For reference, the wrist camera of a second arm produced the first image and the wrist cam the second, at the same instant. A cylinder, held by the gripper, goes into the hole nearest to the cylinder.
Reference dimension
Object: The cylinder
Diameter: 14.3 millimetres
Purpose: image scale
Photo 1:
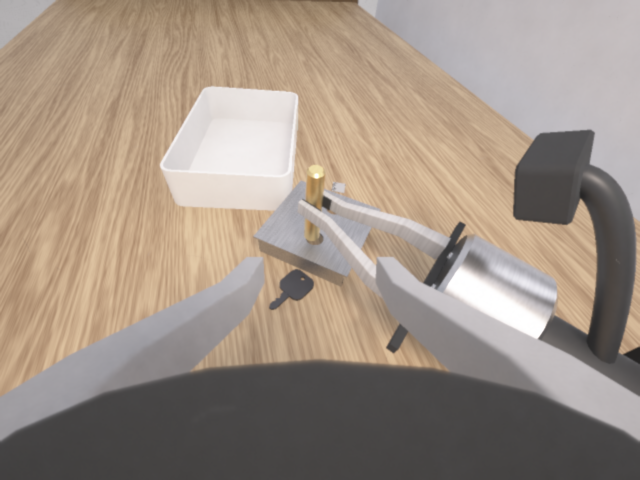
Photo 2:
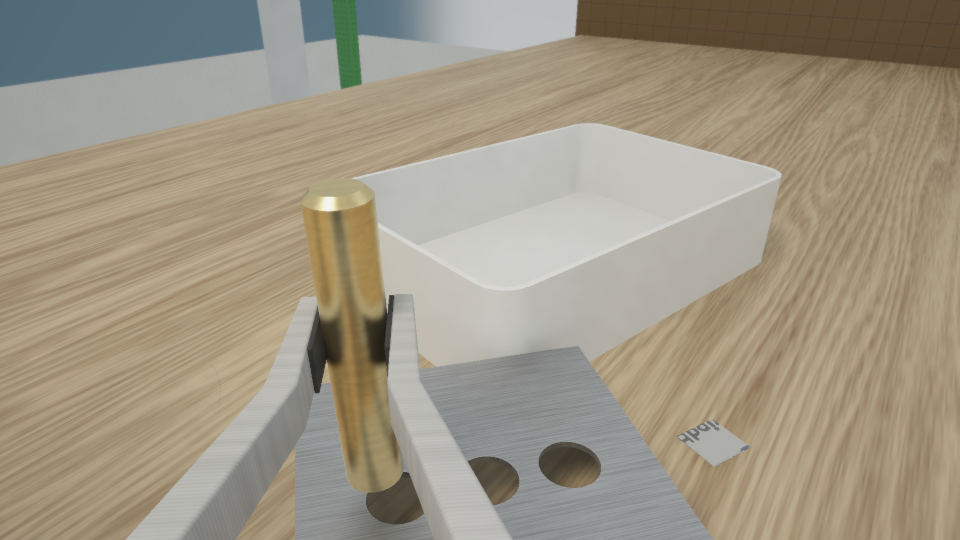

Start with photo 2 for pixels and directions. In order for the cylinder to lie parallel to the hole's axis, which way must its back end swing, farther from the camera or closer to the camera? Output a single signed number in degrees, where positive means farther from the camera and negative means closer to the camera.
0
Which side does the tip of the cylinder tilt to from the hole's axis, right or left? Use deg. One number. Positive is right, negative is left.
1
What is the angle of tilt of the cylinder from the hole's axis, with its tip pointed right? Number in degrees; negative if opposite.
1
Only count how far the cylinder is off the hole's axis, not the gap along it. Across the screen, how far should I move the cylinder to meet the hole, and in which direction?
5.5 mm to the right
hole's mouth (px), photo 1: (314, 238)
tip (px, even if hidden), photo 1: (311, 236)
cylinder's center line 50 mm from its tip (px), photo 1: (314, 197)
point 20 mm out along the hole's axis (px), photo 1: (316, 224)
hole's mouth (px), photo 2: (399, 497)
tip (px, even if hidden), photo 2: (375, 475)
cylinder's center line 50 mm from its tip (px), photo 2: (352, 308)
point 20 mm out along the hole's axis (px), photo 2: (395, 438)
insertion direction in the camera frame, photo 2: [-0.01, 0.89, 0.46]
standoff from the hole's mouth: 7.8 mm
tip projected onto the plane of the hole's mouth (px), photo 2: (377, 497)
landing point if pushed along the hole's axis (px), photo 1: (311, 241)
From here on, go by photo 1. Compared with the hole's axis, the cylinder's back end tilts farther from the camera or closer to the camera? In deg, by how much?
closer, 2°
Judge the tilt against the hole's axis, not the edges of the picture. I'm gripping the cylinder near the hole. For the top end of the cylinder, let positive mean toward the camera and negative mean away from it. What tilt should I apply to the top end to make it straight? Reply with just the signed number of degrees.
-2
